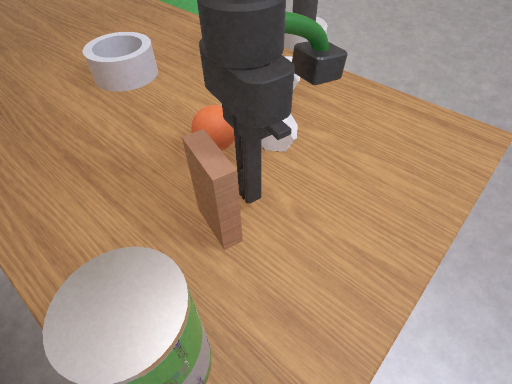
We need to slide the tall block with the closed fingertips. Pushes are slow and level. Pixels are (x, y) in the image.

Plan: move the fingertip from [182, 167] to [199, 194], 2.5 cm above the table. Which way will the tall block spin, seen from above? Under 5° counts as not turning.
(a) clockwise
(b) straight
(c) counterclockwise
b
